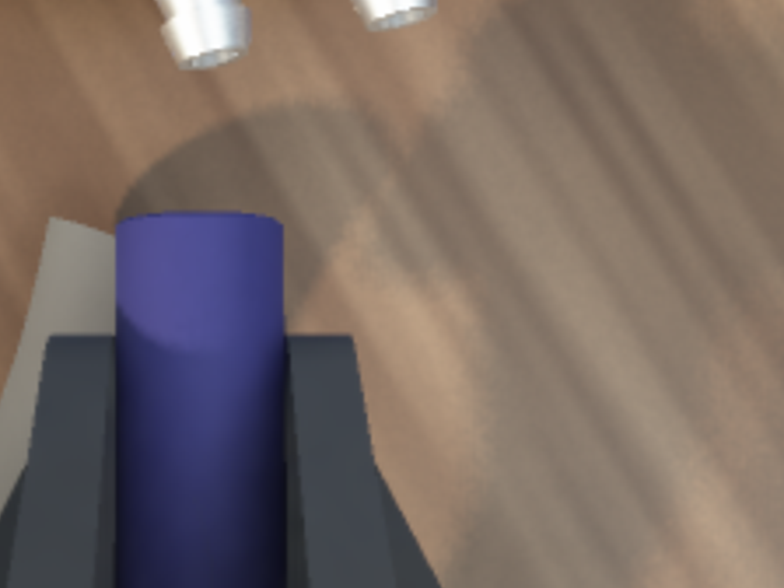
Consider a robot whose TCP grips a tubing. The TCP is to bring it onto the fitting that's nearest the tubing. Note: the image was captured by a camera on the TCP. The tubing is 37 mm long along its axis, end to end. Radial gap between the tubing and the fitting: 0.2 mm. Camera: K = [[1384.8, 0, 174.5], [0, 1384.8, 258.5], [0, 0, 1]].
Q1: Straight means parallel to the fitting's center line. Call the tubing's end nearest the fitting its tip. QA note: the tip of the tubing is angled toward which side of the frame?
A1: Right
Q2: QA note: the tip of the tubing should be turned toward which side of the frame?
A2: Left
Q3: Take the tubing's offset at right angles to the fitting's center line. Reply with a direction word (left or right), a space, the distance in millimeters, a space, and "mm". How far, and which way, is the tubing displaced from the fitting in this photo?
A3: left 3.9 mm
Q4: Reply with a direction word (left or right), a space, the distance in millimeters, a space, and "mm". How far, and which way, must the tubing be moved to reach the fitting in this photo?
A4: right 3.9 mm
